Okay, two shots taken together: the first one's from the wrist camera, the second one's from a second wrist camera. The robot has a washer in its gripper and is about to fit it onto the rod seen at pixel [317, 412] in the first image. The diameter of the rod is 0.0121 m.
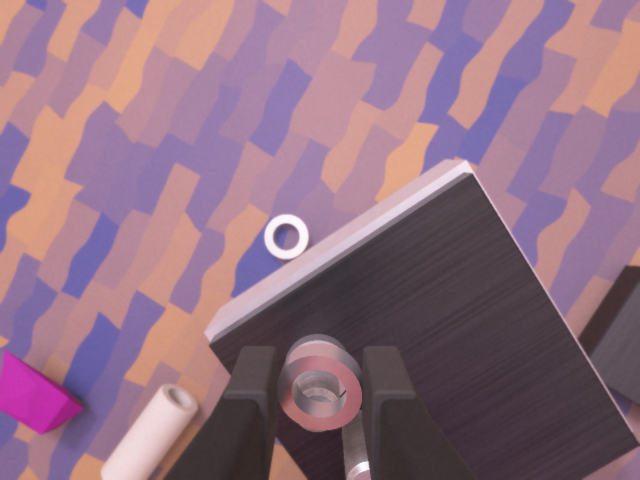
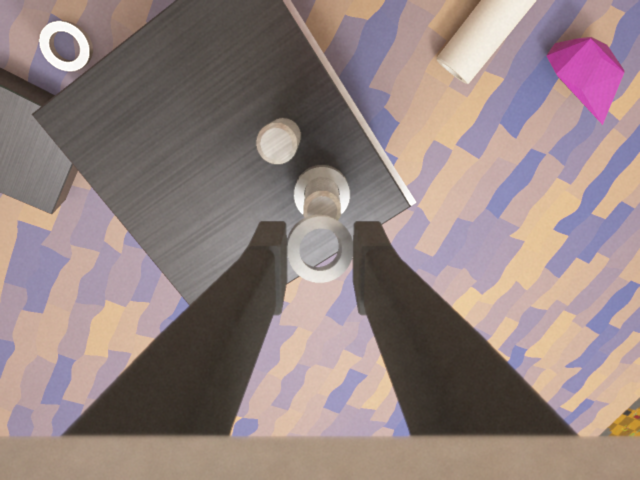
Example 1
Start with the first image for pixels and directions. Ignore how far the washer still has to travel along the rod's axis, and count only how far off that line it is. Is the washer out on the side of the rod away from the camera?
No
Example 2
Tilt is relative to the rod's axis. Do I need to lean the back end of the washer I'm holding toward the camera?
Yes.
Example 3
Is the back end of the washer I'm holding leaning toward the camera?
No.
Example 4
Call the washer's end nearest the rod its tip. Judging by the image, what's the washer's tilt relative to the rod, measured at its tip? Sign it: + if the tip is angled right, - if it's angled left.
8°
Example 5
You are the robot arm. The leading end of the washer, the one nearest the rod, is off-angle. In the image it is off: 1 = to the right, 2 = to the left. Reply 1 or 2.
1
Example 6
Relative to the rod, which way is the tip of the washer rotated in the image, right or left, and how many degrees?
Right, 8 degrees
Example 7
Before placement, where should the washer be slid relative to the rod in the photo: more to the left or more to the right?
It should be slid more to the left.
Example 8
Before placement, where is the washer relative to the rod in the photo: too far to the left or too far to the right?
It's too far to the right.
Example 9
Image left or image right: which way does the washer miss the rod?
Image right
